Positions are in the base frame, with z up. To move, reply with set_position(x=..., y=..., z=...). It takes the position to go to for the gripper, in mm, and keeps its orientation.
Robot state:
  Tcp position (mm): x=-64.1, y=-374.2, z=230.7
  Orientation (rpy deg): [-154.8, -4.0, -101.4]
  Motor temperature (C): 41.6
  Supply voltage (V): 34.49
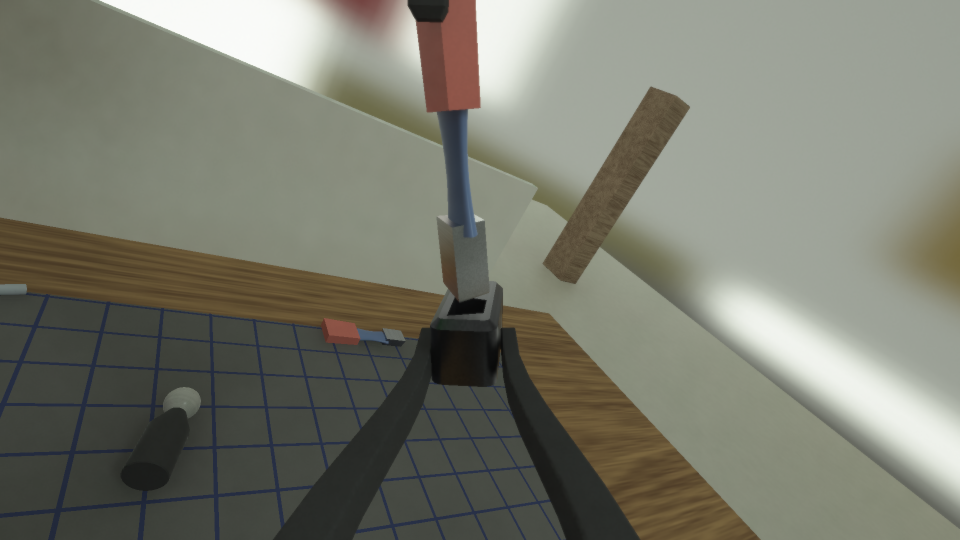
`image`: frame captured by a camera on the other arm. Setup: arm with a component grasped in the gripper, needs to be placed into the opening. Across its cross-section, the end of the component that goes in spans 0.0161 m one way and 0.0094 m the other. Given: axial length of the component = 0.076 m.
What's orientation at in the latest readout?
[-154.8, -4.0, -101.4]
